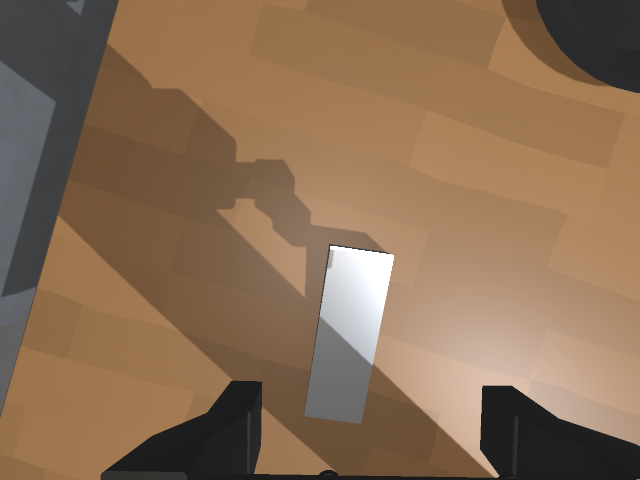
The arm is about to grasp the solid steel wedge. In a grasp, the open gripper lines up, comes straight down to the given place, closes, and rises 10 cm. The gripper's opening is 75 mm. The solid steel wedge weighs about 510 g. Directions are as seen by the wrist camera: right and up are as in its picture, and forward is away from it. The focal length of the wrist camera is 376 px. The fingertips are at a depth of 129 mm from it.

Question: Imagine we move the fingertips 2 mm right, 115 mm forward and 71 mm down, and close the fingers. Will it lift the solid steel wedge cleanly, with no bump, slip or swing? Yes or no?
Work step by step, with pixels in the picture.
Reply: Open fingertips: [292, 441] and [408, 443]
Their height above the table: 13 mm
Way in: clear.
Between the pads: nothing. They close 9 mm short of it.
Answer: No
